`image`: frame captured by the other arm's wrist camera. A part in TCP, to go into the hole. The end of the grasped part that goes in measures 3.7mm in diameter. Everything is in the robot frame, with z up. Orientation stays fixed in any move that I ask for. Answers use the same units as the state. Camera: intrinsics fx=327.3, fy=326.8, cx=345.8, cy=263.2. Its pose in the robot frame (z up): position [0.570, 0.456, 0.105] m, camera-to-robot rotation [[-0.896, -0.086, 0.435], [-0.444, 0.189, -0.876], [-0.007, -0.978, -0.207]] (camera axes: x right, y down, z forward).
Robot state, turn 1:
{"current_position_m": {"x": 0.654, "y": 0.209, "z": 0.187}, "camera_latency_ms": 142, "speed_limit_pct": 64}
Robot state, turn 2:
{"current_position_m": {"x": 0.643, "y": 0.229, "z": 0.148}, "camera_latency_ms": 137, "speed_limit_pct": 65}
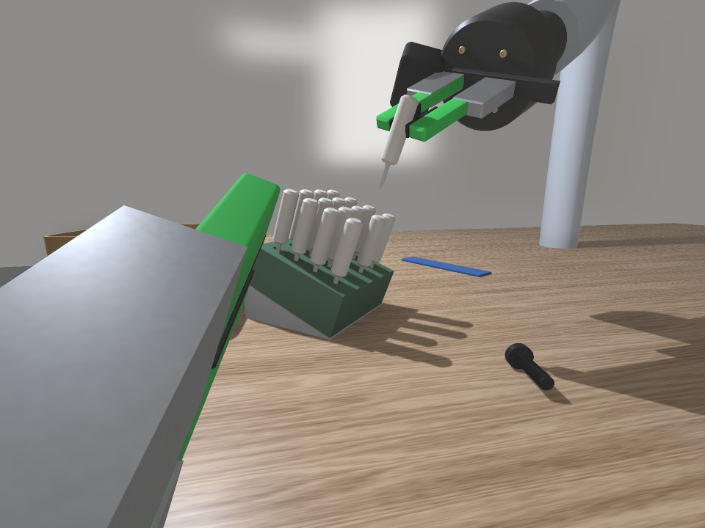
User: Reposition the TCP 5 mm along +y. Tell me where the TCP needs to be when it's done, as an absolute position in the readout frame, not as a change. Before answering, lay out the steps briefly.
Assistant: Now at {"x": 0.643, "y": 0.229, "z": 0.148}
Move by {"x": 0.000, "y": 0.005, "z": 0.000}
x: 0.643 + 0.000 = 0.643
y: 0.229 + 0.005 = 0.234
z: 0.148 + 0.000 = 0.148
Final answer: {"x": 0.643, "y": 0.234, "z": 0.148}
